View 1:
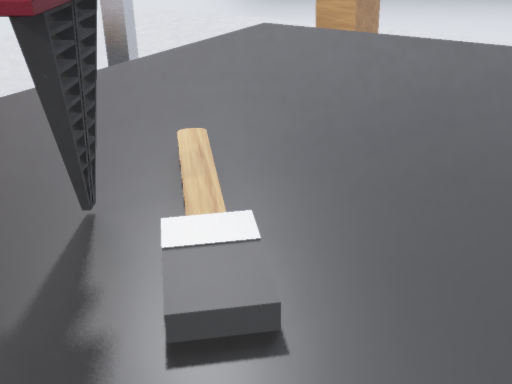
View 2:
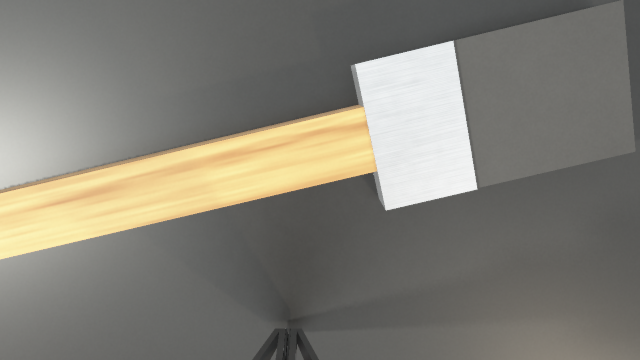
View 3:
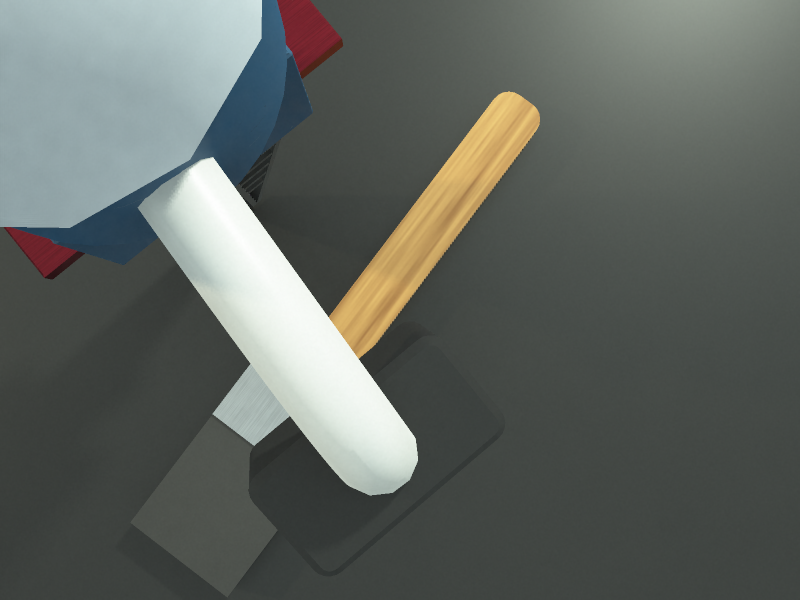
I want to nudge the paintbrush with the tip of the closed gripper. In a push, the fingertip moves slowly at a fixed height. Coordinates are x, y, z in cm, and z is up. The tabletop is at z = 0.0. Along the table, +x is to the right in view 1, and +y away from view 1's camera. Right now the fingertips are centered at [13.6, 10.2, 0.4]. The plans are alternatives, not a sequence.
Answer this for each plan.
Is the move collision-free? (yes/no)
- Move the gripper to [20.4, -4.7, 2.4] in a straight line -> yes
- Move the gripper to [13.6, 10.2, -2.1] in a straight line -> no
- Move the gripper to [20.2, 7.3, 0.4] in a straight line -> no
